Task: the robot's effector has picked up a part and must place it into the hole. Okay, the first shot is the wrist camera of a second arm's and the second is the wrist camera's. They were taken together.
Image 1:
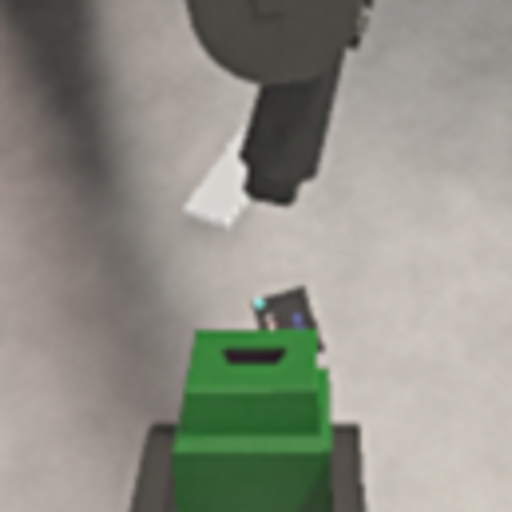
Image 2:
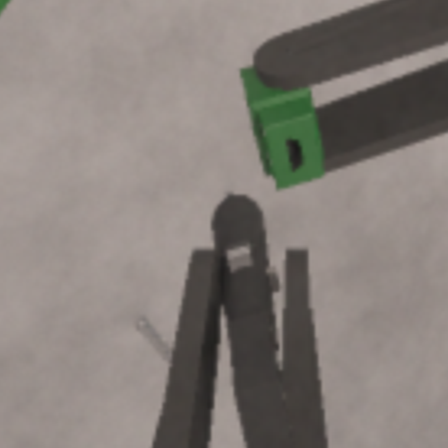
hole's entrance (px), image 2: [295, 153]

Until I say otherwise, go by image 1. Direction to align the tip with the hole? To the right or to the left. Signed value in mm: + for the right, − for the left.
-2.4

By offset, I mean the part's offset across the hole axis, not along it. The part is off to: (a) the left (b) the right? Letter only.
b

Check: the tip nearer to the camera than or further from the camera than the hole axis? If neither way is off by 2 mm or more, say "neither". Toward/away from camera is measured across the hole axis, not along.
further
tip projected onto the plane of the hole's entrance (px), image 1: [270, 282]

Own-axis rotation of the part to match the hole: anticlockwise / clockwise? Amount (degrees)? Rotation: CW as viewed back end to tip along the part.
0 degrees
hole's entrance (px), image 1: [253, 356]

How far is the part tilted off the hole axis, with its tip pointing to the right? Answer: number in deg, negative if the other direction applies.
-15

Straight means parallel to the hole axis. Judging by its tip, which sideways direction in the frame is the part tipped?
Left
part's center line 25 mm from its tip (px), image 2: [245, 283]
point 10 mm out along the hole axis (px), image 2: [306, 184]
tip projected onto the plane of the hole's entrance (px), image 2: [227, 168]
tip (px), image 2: [236, 210]
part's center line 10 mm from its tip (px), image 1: [286, 131]
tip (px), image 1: [268, 199]
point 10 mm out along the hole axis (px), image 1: [251, 286]
